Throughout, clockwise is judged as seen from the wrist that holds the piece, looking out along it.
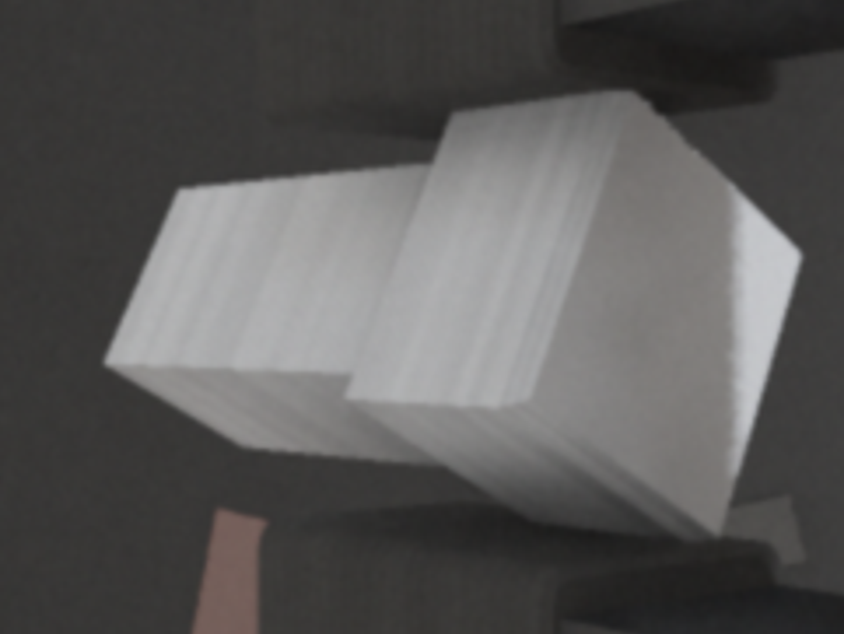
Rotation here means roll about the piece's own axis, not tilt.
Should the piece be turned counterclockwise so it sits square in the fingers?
yes

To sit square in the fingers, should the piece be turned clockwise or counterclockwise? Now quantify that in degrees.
counterclockwise, 27.4°
